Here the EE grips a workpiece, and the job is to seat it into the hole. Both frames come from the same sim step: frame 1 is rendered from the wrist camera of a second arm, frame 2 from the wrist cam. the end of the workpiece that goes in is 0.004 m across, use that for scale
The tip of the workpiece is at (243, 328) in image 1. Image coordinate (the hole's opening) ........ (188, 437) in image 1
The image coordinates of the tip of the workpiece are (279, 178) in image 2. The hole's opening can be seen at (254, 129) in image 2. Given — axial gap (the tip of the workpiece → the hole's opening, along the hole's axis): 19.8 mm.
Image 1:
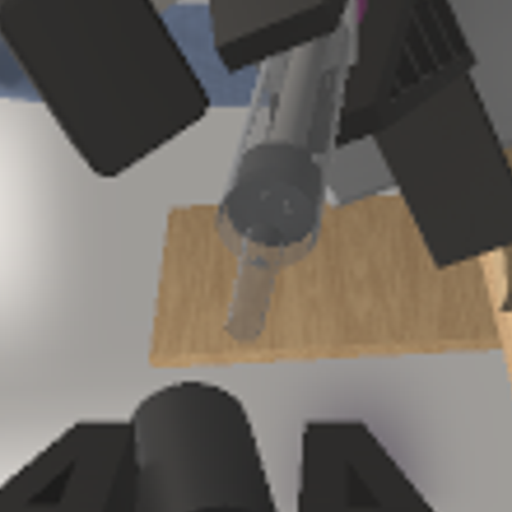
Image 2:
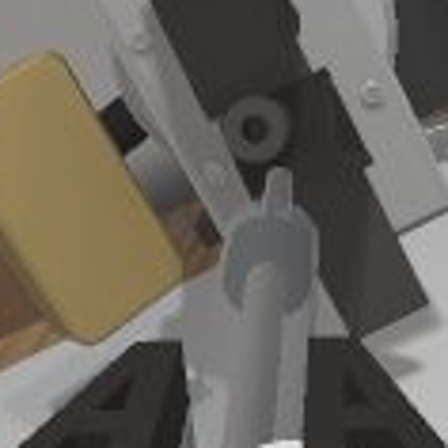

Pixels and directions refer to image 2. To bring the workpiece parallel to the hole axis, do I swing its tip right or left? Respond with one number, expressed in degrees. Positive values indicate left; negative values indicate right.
0

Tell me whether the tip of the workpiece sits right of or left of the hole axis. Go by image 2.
right

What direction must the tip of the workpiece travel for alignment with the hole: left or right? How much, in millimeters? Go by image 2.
5 mm left

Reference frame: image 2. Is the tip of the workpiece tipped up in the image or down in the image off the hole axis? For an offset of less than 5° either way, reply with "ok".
up

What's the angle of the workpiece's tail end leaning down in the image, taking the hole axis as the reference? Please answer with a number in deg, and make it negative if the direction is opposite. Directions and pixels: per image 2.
19

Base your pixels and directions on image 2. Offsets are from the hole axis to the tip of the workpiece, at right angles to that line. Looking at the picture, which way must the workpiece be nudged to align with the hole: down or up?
Up
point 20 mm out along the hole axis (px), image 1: (163, 319)
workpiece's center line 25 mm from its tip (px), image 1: (275, 191)
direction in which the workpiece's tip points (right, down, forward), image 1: [-0.08, 0.62, -0.78]
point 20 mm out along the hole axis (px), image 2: (242, 134)
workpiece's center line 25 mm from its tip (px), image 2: (268, 269)
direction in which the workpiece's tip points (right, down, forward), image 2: [0.00, -0.49, 0.87]
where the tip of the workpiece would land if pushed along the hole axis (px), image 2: (287, 167)
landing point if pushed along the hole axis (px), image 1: (282, 444)
